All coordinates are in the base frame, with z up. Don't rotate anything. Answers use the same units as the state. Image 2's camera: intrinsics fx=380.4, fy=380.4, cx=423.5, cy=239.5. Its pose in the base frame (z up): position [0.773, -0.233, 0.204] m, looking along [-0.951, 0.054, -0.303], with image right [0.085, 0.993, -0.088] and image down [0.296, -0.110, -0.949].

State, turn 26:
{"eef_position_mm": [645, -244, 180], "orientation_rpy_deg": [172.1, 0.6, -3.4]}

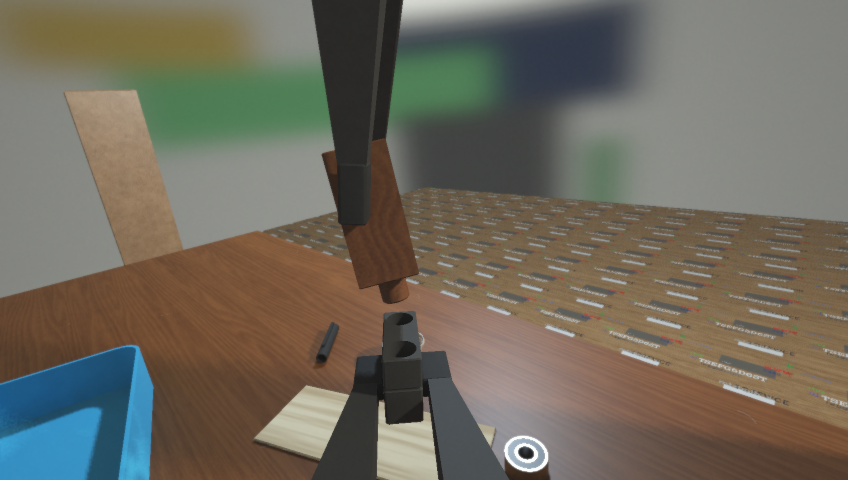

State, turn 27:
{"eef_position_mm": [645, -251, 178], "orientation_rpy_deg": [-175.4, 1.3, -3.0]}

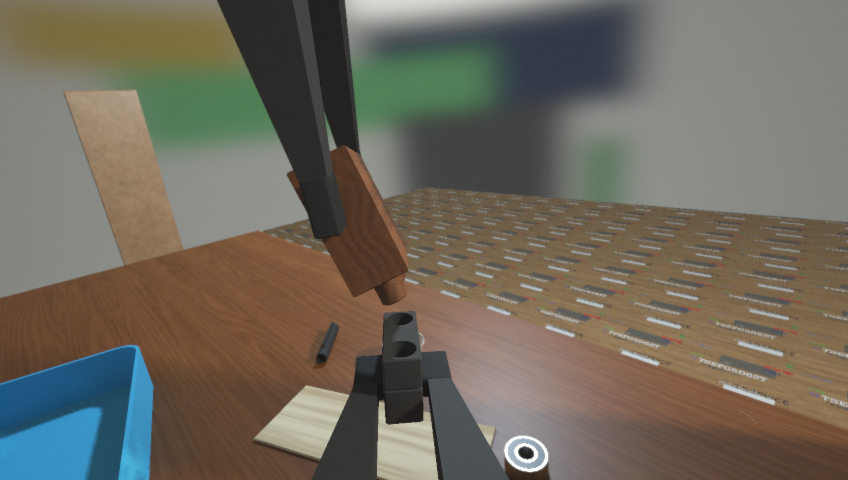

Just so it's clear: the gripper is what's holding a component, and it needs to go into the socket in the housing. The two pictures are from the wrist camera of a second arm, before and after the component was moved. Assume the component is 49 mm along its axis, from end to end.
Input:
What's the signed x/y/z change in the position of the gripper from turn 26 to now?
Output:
[0, -7, -2]
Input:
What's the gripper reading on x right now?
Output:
645
